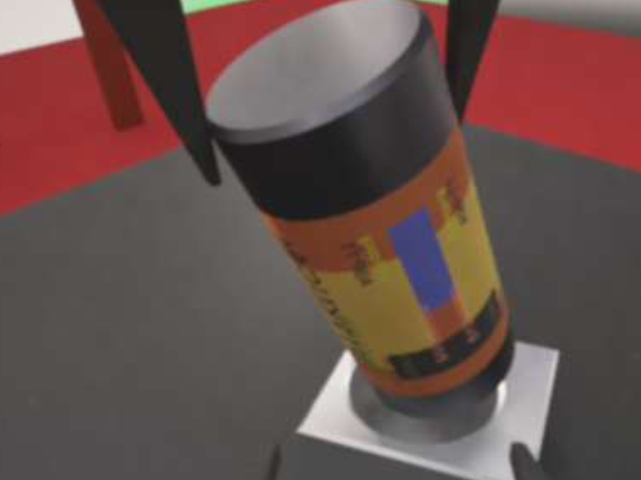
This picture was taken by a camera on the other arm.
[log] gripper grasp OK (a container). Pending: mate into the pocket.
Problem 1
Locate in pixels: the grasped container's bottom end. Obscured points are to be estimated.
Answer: [440, 357]
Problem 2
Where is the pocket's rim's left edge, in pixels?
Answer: [349, 377]
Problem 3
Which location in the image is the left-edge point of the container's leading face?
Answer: [376, 365]
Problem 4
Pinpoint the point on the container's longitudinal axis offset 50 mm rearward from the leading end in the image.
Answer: [400, 266]
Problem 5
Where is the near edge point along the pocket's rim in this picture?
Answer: [419, 441]
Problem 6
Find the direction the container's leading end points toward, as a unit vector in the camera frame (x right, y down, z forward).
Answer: [0.32, 0.58, 0.75]
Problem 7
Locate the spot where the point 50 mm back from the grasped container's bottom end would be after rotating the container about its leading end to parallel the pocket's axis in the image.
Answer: [449, 245]
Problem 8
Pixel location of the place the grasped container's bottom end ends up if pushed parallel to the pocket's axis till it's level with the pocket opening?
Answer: [438, 383]
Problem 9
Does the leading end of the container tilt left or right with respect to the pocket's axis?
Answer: Right
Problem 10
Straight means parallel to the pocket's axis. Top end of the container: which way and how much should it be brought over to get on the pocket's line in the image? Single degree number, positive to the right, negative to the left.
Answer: 18°
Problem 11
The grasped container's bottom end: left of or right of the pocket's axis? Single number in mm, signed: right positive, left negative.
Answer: +6
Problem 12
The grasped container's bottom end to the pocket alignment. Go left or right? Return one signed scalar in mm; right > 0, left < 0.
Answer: -6
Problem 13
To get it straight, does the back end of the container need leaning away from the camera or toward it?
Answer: Away from the camera
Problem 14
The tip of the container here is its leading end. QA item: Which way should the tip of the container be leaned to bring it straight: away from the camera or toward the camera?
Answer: The tip should be leaned 11° toward the camera.
